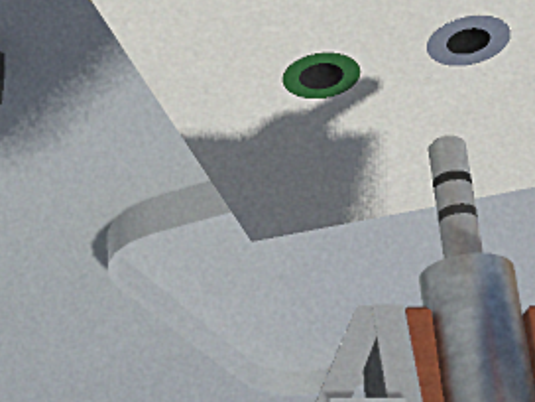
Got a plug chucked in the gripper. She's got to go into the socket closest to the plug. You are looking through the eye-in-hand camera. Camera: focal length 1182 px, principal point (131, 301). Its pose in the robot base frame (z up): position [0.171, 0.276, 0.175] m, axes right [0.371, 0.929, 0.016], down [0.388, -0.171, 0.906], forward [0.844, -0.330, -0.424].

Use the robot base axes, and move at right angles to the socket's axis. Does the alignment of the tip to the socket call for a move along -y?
No
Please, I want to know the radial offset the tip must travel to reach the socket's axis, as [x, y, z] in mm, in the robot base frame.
[1.2, 3.5, 0.0]
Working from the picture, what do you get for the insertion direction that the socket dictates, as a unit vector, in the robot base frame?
[0.00, 0.00, -1.00]
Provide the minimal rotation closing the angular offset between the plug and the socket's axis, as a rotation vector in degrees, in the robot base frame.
[0, 0, 0]
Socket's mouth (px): (468, 41)
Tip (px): (446, 141)
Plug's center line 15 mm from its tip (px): (467, 284)
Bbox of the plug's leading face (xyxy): [432, 134, 459, 148]
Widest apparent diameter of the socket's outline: 45 px
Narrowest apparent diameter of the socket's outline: 25 px
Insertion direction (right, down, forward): [-0.02, -0.91, 0.42]
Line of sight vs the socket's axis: 54 degrees
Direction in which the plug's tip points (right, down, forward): [-0.02, -0.91, 0.42]
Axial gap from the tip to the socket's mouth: 11.5 mm
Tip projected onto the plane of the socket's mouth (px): (431, 42)
